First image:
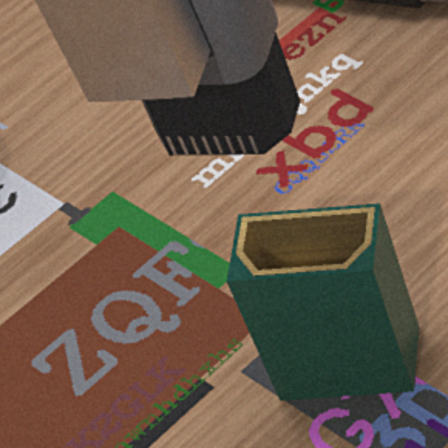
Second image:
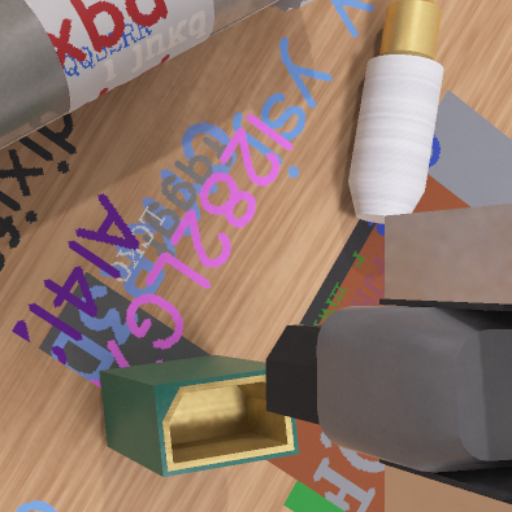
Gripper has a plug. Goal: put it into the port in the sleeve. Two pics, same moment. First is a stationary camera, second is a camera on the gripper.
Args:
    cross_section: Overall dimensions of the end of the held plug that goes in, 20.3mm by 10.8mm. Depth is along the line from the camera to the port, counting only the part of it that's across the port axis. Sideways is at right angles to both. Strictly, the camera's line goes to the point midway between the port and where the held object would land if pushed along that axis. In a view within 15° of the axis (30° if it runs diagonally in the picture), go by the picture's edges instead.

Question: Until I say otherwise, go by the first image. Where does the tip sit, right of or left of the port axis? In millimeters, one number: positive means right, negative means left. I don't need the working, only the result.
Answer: -4.9

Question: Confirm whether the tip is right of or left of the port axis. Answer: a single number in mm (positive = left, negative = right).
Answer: 4.9

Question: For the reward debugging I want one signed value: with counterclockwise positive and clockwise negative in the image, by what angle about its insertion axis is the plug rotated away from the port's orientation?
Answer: -6°

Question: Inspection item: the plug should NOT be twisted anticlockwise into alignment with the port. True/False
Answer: False

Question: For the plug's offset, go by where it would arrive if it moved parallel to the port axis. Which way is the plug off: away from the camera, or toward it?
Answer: toward

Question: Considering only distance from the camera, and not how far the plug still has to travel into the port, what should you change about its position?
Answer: Move it farther from the camera
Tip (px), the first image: (226, 129)
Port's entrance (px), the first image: (304, 241)
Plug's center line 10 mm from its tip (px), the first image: (204, 77)
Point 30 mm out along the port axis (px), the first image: (253, 109)
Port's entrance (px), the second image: (227, 420)
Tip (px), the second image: (336, 365)
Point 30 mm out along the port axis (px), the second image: (315, 447)
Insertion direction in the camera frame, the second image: [-0.26, 0.02, 0.96]
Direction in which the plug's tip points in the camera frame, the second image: [-0.27, 0.02, 0.96]
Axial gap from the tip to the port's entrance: 37.1 mm
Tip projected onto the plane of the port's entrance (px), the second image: (223, 350)
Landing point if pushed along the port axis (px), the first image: (293, 295)
